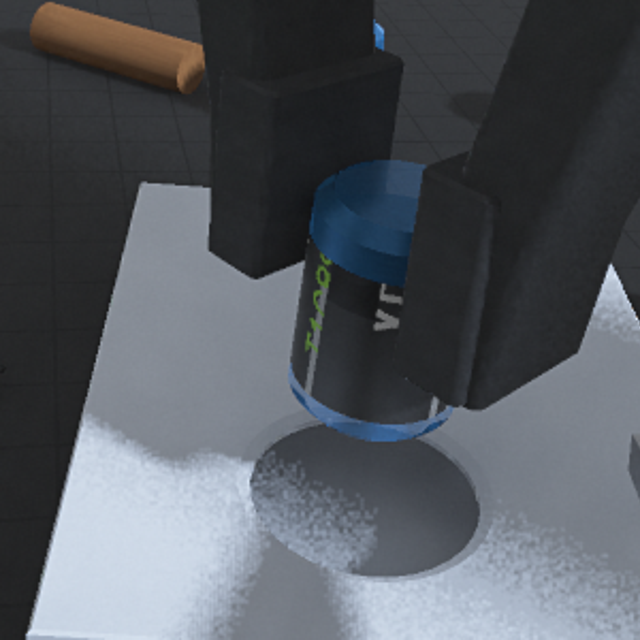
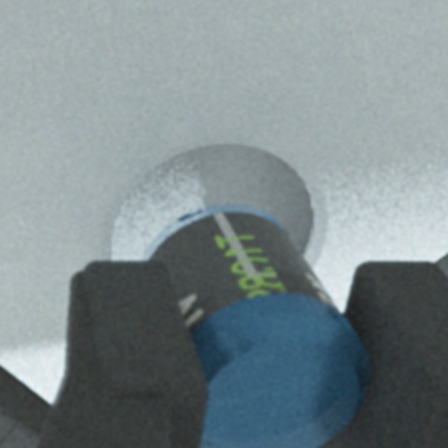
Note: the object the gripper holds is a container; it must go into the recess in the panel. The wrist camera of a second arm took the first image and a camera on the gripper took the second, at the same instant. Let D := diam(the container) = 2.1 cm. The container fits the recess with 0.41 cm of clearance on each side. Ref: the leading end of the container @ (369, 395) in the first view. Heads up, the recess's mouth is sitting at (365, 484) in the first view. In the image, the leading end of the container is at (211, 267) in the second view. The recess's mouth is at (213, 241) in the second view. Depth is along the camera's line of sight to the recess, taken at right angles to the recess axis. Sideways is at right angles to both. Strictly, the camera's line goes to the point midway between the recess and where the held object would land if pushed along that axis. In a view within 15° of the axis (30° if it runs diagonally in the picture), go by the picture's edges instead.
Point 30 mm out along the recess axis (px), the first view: (394, 281)
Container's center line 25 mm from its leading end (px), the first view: (401, 224)
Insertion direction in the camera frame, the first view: [-0.09, 0.91, 0.41]
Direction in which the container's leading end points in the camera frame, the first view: [-0.12, 0.89, 0.43]
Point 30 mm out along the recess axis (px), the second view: (266, 364)
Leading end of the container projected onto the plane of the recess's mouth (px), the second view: (195, 228)
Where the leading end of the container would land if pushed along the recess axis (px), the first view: (359, 465)
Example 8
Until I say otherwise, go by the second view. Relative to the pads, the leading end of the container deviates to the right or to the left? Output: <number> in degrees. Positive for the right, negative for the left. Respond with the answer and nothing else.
-3
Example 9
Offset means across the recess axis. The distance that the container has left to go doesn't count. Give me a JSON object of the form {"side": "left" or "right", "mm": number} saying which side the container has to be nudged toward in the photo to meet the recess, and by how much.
{"side": "right", "mm": 1.7}
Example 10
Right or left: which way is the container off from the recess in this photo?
It's off to the left.
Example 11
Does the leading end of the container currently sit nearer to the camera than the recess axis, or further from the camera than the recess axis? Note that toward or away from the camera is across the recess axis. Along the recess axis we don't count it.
Nearer
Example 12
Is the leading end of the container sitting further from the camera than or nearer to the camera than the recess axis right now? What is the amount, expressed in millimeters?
Nearer, 3.1 mm
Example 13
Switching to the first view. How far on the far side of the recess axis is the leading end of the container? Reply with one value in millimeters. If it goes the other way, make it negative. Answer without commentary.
3.4
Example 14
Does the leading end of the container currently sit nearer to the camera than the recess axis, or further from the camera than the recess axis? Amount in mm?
Further, 3.4 mm
